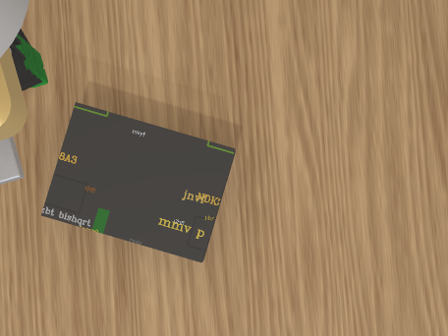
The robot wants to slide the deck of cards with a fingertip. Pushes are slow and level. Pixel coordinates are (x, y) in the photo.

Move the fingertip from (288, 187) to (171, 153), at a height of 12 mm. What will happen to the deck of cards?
It slides, and turns counterclockwise by about 25° (seen from above).
